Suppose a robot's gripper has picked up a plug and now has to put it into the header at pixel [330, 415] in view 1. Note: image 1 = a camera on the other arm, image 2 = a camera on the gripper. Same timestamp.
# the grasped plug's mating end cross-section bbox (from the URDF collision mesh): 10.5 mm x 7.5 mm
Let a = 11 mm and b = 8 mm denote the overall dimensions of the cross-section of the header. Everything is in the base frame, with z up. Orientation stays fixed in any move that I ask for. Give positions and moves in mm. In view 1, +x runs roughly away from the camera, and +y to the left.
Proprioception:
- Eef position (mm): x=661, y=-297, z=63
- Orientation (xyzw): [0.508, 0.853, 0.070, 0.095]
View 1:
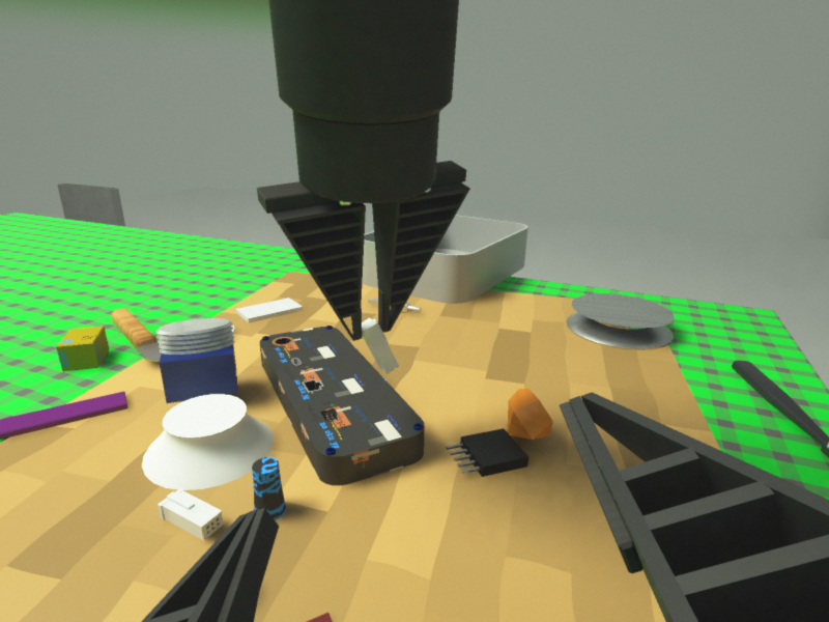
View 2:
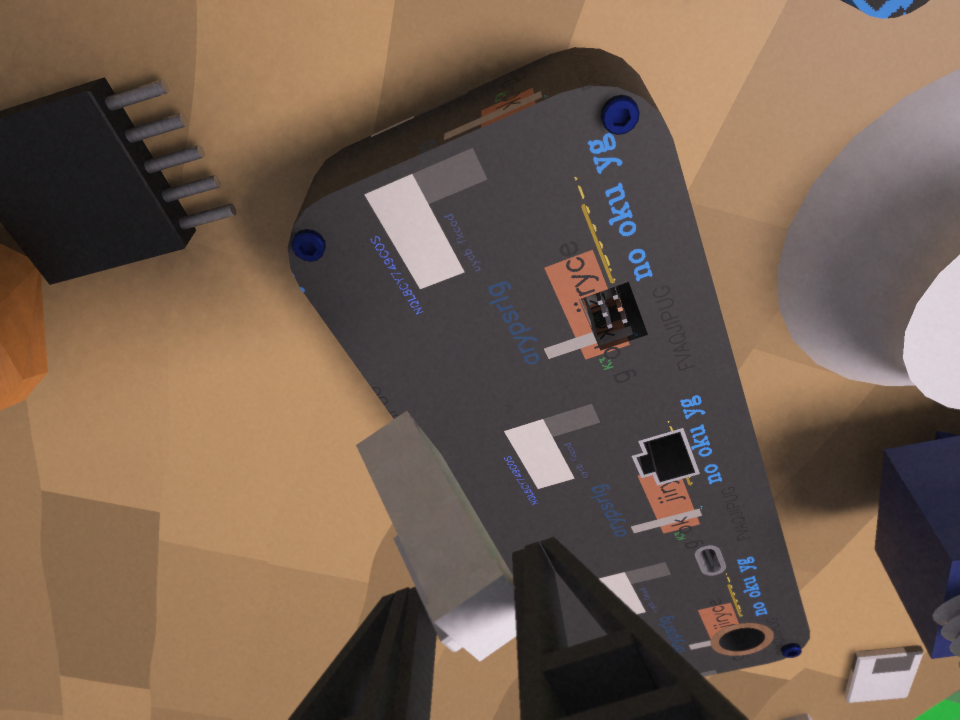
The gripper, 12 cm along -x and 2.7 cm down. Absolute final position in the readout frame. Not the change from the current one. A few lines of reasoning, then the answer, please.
Now at x=661, y=-297, z=63
Move by x=-120, y=0, z=-27
x: 661 - 120 = 541
y: -297 + 0 = -297
z: 63 - 27 = 36
Answer: x=541, y=-297, z=36

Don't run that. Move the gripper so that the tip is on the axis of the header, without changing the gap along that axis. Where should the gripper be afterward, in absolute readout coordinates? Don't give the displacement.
x=658, y=-266, z=63
